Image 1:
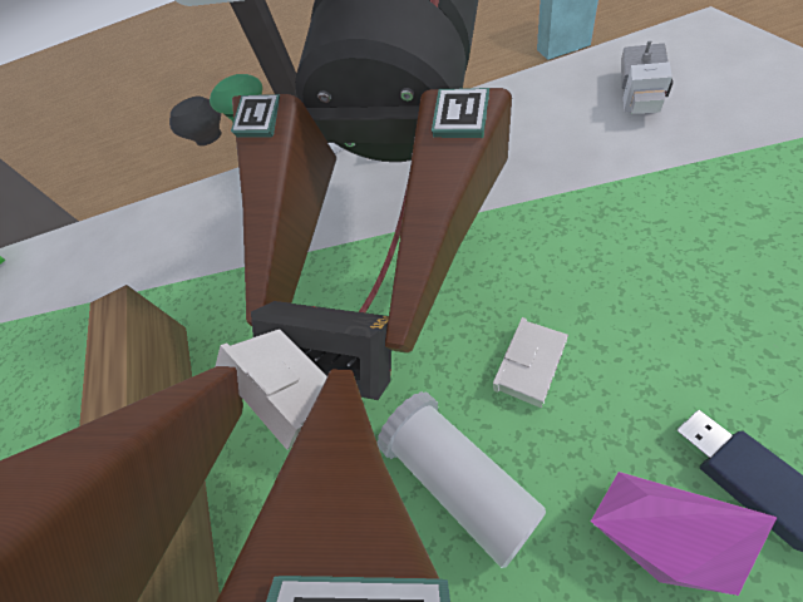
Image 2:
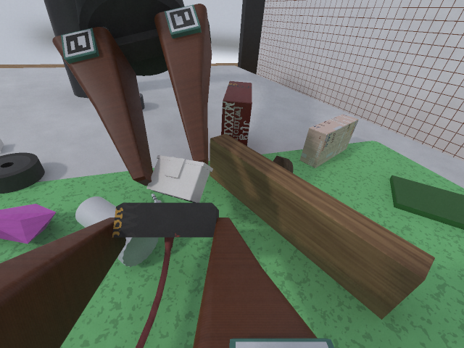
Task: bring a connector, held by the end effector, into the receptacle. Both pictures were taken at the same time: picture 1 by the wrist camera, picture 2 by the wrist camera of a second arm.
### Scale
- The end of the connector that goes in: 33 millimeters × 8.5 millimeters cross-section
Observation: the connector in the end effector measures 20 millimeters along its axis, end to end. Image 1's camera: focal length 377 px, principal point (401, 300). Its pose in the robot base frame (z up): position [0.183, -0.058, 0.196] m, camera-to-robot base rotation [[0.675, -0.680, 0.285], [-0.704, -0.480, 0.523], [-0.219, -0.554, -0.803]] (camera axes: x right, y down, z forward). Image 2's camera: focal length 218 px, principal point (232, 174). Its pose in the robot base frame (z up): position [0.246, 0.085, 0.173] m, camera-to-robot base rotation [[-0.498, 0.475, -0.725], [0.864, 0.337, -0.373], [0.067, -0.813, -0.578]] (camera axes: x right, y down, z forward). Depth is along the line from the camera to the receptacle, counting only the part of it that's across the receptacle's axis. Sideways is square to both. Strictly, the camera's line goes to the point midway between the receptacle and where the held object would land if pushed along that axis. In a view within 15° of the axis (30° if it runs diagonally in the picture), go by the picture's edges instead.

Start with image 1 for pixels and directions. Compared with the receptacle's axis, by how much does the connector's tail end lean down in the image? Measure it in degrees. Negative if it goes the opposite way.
-12

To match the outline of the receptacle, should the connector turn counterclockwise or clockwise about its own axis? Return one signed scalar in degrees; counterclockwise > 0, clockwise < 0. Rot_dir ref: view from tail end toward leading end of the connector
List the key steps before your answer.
Across its leading end, its midline runs from (275, 337) to (341, 404)
Matched to the receptacle, that would run from (273, 356) to (346, 384)
So it's rolled about 27° clockwise
Final answer: 27

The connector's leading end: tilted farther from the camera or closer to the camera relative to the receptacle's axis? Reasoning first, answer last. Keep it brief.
Leading end at (307, 369)
20 mm back along its center line: (254, 395)
If it were straight, that would be at (270, 400)
The difference has a component of 11.1 px farther from the camera
At about 2.7 px/mm, that's 11.1 / 2.7 = 4.1 mm
Its tail end leans asin(4.1 / 20) = 12° that way, so its leading end points closer to the camera
Final answer: closer

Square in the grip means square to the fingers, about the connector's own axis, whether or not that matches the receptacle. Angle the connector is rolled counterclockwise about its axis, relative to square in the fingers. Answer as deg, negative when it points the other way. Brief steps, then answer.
Across its leading end, its midline runs from (275, 337) to (341, 404)
Square in the fingers, that would run from (273, 356) to (346, 384)
So it's rolled about 27° clockwise
Final answer: -27
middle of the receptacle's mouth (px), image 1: (313, 361)
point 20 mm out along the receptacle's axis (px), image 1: (279, 390)
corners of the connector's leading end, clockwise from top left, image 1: (279, 328), (346, 395), (337, 413), (272, 346)
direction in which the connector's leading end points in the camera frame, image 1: [0.55, -0.21, 0.81]
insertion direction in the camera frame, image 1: [0.28, -0.27, 0.92]
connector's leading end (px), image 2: (171, 196)
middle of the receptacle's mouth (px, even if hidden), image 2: (171, 205)
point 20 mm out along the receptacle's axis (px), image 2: (173, 169)
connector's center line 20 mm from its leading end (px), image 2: (184, 162)
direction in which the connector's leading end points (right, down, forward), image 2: [-0.29, 0.93, -0.22]
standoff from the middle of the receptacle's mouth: 4.9 mm
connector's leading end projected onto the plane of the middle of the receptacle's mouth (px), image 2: (170, 205)
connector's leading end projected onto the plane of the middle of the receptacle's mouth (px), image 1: (314, 363)
